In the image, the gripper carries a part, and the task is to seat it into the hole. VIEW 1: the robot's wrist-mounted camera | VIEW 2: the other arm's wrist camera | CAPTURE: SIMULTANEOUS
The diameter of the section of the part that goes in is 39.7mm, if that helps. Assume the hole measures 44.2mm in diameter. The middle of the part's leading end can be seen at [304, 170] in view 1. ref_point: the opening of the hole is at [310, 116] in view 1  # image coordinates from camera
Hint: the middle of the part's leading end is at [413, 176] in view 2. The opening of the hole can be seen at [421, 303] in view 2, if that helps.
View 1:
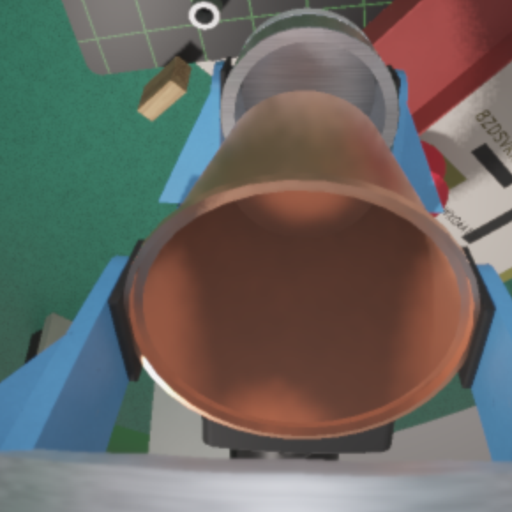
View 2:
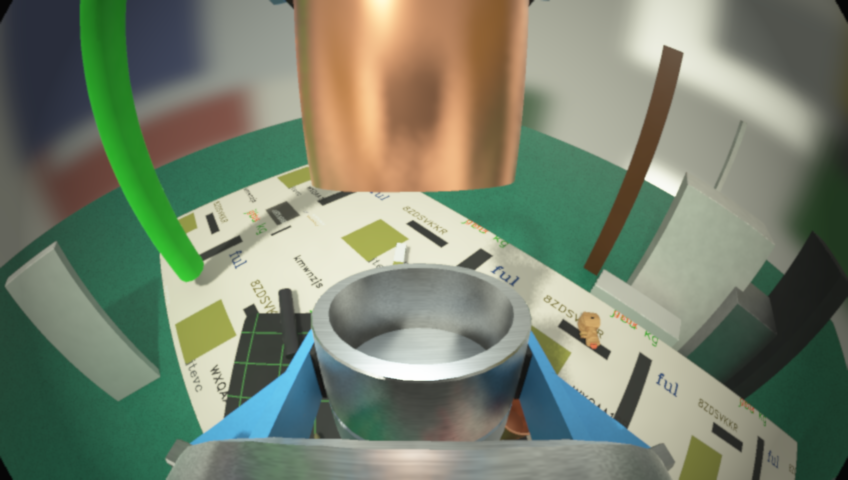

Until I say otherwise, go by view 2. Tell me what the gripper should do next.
Shift the part 2 mm to the right and 3 mm away from the viewer. Then slide it straight in.
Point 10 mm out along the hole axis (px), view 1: [310, 128]
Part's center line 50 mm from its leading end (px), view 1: [301, 311]
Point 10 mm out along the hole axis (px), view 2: [421, 265]
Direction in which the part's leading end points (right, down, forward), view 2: [0.01, 0.95, 0.32]
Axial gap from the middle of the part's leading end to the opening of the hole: 30 mm
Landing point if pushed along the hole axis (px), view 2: [413, 309]
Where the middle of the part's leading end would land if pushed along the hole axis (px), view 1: [303, 125]
